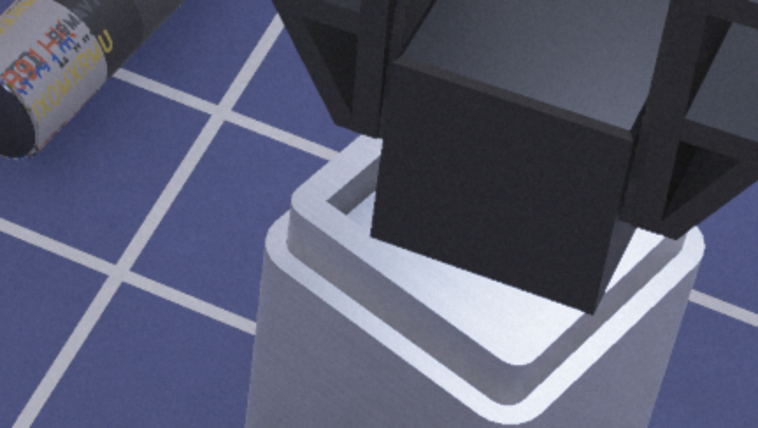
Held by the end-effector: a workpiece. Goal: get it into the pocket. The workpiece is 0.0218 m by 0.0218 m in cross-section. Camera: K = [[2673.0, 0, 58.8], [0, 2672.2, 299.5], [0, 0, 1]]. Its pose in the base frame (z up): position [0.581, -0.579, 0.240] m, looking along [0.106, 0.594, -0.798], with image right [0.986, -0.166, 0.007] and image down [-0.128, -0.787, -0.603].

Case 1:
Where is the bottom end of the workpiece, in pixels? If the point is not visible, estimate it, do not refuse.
(519, 206)
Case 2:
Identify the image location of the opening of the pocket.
(494, 199)
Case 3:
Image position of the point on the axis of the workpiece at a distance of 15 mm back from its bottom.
(542, 88)
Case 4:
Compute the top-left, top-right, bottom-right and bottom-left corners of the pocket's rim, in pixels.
(325, 201), (475, 73), (662, 198), (514, 335)
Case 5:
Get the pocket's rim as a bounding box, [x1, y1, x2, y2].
[325, 73, 662, 335]
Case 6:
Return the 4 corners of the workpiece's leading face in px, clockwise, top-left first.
(456, 105), (659, 173), (588, 314), (377, 239)
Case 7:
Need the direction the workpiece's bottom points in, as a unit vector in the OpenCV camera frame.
[-0.01, 0.68, 0.73]
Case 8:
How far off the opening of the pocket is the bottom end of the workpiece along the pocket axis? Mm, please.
2.9 mm
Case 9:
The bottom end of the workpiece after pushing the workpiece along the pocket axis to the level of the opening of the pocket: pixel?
(515, 225)
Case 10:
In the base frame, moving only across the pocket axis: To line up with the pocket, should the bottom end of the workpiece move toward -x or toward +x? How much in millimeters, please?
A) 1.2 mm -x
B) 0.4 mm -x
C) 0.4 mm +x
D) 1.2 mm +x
A
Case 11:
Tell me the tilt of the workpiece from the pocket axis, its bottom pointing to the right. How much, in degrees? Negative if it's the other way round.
1
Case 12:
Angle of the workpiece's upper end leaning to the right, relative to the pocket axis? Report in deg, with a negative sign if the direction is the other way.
-1
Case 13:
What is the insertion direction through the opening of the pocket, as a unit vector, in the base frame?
[0.00, 0.00, -1.00]
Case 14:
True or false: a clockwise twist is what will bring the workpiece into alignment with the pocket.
True
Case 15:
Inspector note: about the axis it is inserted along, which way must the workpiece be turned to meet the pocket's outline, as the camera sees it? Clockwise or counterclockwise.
clockwise
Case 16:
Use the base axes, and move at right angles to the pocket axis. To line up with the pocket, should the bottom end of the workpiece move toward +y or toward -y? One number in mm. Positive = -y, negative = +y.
-3.4
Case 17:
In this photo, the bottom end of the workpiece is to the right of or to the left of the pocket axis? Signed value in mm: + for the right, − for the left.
2.5
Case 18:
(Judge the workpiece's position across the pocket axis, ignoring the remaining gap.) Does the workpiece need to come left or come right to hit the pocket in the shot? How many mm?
Left, 2.5 mm
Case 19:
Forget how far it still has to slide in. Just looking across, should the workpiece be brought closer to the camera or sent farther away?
farther away
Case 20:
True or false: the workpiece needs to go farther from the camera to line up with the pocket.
True
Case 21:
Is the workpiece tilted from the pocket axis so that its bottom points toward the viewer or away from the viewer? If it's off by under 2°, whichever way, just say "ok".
toward
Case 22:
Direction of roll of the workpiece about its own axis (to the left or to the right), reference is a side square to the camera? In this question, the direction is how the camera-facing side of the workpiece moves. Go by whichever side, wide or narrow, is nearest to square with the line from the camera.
left
